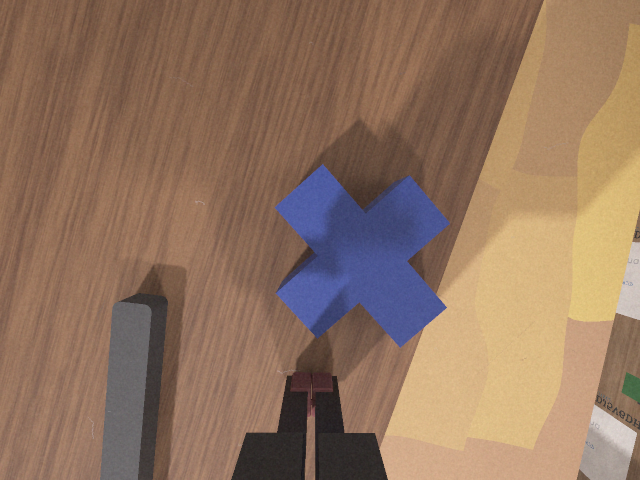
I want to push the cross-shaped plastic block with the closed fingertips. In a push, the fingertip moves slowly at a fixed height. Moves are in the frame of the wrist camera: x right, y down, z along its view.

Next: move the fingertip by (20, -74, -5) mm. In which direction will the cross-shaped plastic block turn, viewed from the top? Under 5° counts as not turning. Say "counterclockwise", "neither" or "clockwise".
clockwise

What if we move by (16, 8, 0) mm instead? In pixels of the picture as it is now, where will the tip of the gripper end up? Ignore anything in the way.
(341, 400)

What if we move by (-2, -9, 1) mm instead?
(307, 367)

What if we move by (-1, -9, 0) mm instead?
(309, 368)

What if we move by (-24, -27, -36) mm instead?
(248, 363)

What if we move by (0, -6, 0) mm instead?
(311, 373)
